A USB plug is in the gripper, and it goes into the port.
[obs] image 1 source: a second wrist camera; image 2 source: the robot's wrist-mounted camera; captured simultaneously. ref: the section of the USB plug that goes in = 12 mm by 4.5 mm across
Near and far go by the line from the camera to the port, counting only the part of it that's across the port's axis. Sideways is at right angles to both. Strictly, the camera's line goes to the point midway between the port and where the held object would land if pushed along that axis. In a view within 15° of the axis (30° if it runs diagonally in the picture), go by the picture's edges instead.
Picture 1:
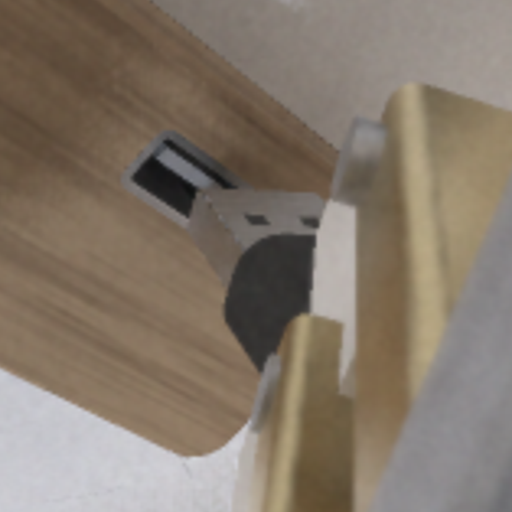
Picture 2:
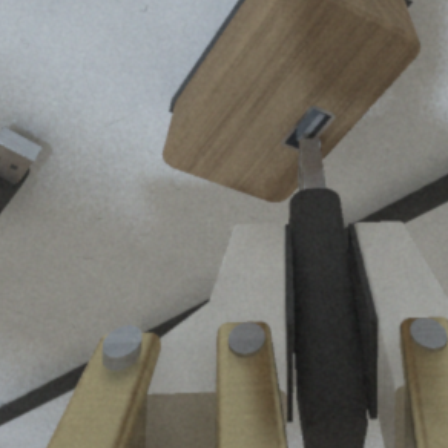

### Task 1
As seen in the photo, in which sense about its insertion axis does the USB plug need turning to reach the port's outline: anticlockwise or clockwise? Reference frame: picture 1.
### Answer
clockwise
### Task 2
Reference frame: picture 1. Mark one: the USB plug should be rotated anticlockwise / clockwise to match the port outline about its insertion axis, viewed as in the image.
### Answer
clockwise
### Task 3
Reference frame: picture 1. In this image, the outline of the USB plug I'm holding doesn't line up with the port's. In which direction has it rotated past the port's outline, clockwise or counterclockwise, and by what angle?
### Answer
Counterclockwise, 30°.
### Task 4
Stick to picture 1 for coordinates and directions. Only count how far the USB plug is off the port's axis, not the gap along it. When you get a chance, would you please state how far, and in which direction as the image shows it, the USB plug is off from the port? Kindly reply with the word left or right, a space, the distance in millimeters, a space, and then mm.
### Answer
right 3.1 mm
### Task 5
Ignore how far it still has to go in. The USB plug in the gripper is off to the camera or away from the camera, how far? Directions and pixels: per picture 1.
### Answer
Away from the camera, 2.8 mm.
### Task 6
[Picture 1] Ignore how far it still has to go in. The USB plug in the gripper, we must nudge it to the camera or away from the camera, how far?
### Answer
To the camera, 2.8 mm.
